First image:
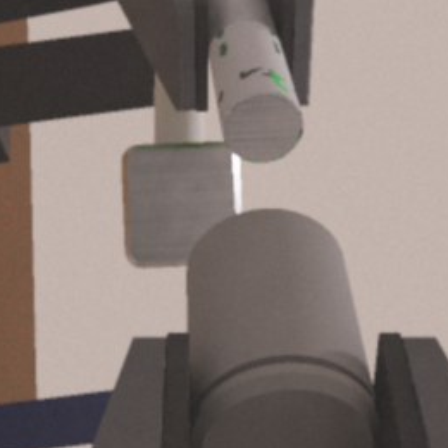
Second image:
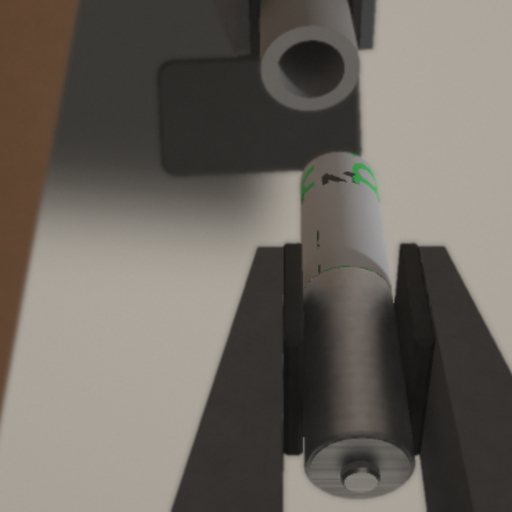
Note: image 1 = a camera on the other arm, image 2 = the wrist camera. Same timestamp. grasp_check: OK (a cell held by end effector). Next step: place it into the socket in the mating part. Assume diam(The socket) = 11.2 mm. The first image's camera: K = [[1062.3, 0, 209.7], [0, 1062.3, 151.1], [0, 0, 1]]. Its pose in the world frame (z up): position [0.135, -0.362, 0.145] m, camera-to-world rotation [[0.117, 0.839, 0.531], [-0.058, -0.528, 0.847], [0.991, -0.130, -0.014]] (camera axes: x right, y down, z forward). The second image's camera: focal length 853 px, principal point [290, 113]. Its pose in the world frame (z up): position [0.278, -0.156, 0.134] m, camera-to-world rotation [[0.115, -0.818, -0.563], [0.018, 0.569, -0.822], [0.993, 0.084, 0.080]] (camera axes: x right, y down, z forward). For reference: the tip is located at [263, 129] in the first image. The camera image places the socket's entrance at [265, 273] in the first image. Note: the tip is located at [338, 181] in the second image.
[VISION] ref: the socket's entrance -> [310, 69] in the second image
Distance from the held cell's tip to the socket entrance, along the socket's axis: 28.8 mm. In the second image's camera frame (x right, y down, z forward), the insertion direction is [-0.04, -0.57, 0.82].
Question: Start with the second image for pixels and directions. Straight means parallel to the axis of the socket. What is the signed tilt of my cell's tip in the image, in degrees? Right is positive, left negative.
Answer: 2°
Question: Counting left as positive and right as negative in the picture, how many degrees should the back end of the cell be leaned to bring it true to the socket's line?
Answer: -2°
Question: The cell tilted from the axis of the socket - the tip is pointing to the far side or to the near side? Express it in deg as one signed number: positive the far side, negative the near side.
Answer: 2
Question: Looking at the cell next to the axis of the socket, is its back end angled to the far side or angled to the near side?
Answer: Near side
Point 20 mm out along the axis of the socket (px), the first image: [252, 168]
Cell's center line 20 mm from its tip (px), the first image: [246, 61]
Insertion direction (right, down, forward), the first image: [0.03, 0.53, -0.85]
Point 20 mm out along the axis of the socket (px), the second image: [319, 142]
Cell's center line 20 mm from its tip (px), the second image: [346, 286]
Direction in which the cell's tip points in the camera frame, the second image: [0.00, -0.55, 0.84]
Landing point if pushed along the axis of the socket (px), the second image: [322, 69]
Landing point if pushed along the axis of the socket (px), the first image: [284, 272]
